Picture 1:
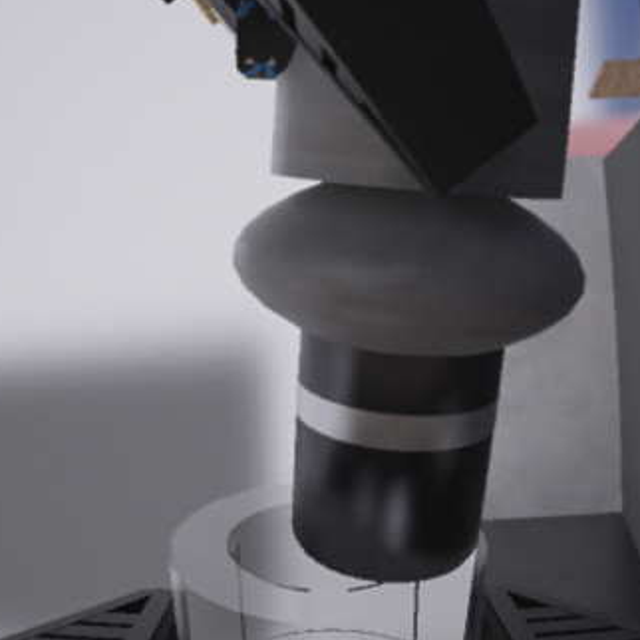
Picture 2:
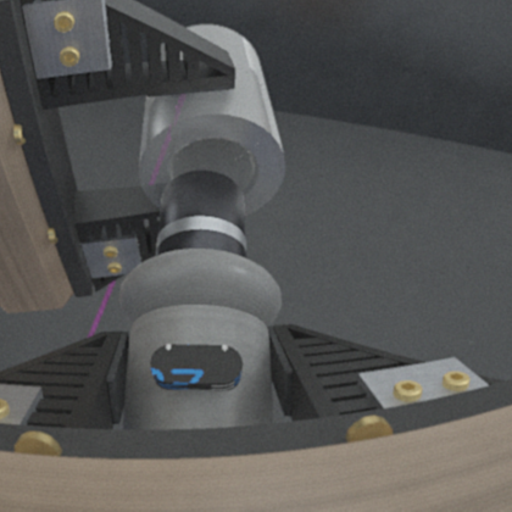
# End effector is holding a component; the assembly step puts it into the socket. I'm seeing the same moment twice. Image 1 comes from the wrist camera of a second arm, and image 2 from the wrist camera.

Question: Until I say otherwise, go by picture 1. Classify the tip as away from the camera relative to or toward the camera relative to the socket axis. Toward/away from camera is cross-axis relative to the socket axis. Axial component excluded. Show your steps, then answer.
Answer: Picture 1: tip at [384, 535], socket at [327, 539]
Picture 2: tip at [203, 197], socket at [212, 174]
Let g be the gap along the axis, d the offset away from picture 1's camera, and s the offset to the right in picture 1
s ≈ 6.3 mm
In picture 1 it looks 0.3 mm out along the axis: 0.9 g + 0.44 d - 0.02 s = 0.3
In picture 2 it looks -2.8 mm across the axis (right is positive): 0.99 d - 0.11 s = -2.8
Solving: g = 1.5 mm, d = -2.1 mm
=> Toward
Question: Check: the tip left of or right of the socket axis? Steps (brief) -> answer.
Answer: Tip at [384, 535], socket at [327, 539]
Gap along the axis ≈ 1.6 mm
Pushed straight in, it lands at [384, 548]
Its miss has a component of 56.9 px right
Scale that way ≈ 9.0 px/mm
Offset = 56.9 / 9.0 = 6.3 mm
=> Right
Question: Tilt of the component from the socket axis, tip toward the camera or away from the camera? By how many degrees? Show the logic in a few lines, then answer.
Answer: Tip at [384, 535]
30 mm back along its center line: [409, 260]
If it were straight, that would be at [389, 257]
The difference has a component of 1.9 px toward the camera
At about 1.05 px/mm, that's 1.9 / 1.05 = 1.8 mm
Its rear end leans asin(1.8 / 30) = 3° that way, so its tip points away from the camera
=> Away, 3°
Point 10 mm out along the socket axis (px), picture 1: [326, 456]
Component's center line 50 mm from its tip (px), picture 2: [198, 394]
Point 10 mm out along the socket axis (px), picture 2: [214, 203]
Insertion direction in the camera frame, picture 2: [-0.08, -0.69, 0.72]
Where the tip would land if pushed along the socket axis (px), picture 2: [202, 193]
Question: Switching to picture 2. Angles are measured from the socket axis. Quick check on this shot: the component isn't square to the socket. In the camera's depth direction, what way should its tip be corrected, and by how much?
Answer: Away from the camera, 3°
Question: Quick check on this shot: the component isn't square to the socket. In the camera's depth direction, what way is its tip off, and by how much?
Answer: Toward the camera, 3°
